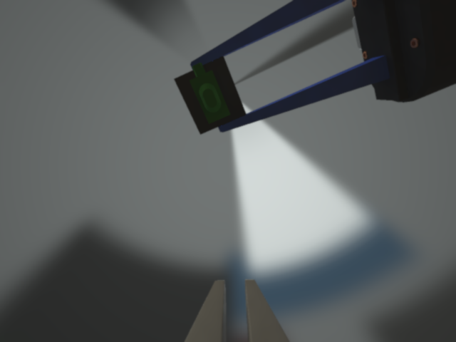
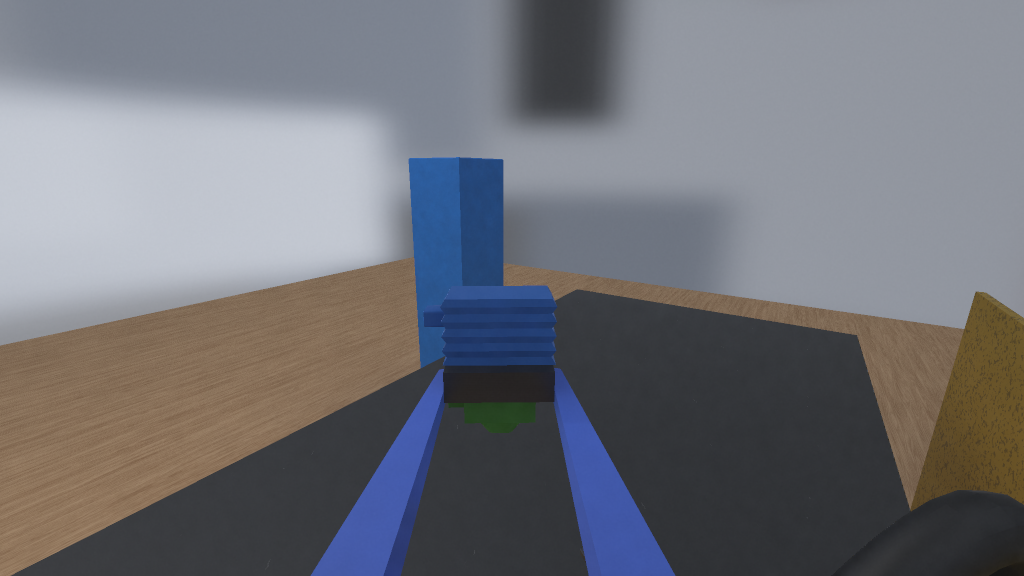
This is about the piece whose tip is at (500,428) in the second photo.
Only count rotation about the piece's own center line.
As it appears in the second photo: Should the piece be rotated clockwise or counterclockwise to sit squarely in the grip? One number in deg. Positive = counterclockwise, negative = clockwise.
0

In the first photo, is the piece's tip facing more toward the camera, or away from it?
toward
